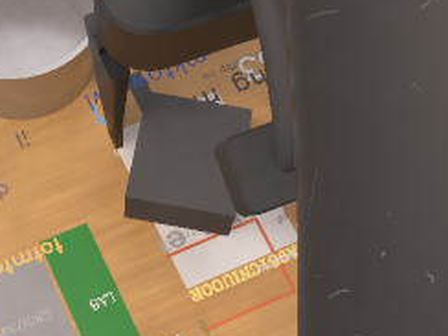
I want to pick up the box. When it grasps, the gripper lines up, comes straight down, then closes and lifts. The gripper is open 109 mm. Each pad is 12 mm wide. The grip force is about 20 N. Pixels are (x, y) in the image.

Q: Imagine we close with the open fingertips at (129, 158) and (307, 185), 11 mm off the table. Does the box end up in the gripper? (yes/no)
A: yes
